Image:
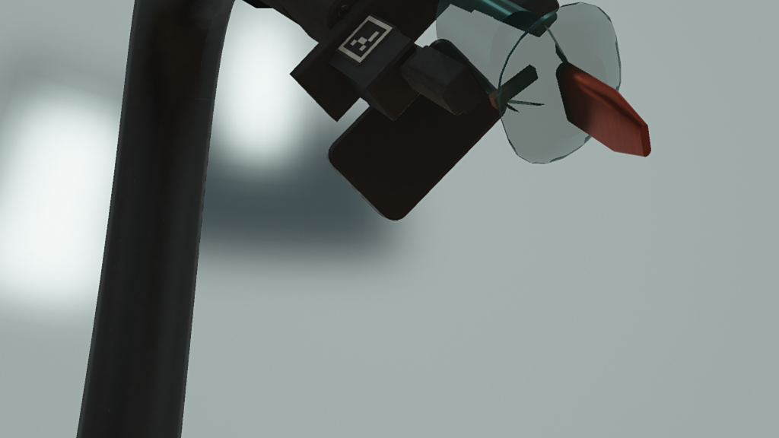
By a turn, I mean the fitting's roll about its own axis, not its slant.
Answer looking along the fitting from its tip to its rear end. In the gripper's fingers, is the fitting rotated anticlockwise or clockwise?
Clockwise
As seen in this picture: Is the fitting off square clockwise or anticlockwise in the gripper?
Clockwise
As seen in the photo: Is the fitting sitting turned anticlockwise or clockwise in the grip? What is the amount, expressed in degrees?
10° clockwise
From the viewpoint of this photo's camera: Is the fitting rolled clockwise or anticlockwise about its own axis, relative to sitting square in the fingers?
Clockwise
